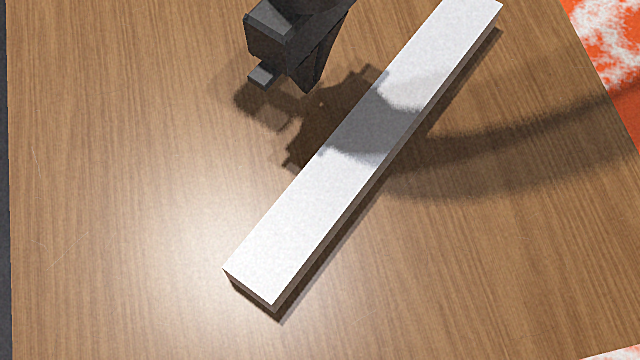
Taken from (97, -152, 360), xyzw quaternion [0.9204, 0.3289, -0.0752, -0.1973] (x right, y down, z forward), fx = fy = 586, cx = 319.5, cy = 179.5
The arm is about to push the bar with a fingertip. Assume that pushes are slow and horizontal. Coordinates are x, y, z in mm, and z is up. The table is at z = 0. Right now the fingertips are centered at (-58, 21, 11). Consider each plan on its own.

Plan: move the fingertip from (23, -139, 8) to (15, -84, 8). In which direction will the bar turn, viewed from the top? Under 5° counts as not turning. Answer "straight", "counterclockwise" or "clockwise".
straight

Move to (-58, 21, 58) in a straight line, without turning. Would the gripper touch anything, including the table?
No

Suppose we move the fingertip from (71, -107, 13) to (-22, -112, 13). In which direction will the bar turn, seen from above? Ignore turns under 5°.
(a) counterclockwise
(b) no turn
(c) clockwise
c

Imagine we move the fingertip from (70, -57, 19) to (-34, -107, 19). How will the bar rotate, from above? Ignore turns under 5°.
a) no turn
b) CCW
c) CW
c

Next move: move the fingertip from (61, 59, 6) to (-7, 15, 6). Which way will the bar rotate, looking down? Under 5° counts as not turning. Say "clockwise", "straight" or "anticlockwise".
straight

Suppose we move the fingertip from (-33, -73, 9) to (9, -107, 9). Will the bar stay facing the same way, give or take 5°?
No.

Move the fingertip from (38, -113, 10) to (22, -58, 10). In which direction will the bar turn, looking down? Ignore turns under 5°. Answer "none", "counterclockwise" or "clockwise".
none

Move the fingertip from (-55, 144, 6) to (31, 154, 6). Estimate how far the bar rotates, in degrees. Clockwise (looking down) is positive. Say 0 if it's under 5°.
20

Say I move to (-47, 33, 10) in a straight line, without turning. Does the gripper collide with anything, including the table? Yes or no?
No
